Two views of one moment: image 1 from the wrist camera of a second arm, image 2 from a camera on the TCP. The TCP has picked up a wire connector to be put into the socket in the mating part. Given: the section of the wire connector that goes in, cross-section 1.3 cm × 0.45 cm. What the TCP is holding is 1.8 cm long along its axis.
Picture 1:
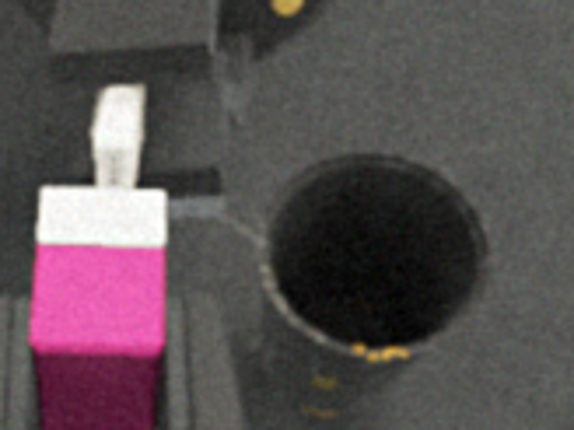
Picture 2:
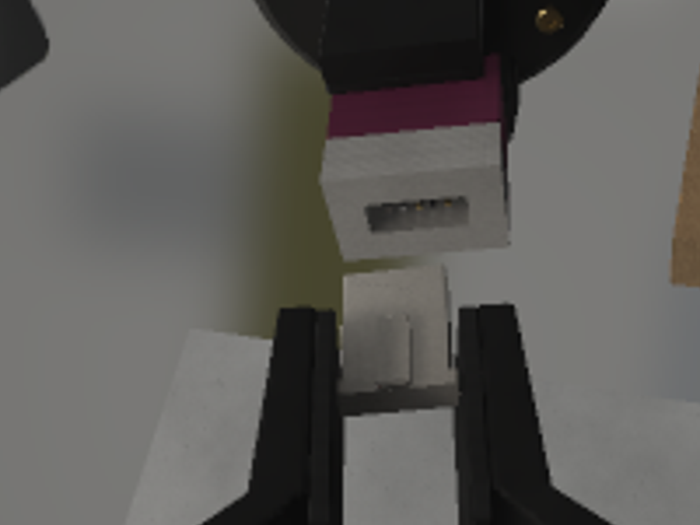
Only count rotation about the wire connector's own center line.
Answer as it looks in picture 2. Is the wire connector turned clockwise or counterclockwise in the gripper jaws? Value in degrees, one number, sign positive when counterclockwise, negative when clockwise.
8
